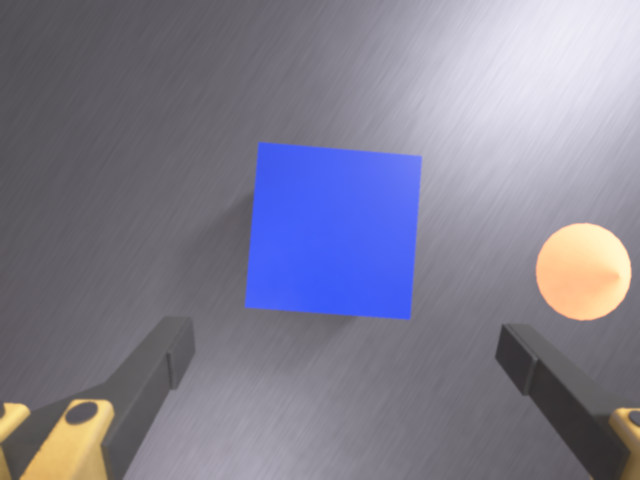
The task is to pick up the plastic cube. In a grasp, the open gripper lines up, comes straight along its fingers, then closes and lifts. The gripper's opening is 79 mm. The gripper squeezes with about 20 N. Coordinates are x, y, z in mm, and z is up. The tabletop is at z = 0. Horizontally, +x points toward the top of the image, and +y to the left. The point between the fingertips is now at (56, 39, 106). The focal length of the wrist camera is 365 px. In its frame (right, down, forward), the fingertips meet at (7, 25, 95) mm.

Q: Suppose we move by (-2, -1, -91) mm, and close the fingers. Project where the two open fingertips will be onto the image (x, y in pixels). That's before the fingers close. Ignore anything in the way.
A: (254, 294) and (409, 298)

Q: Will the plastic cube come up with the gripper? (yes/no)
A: yes

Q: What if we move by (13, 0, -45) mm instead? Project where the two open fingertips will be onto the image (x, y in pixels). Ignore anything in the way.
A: (232, 272) and (438, 277)

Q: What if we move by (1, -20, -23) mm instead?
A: (278, 313) and (521, 318)

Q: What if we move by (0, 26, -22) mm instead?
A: (134, 318) and (383, 323)

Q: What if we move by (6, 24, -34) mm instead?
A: (156, 294) and (382, 299)
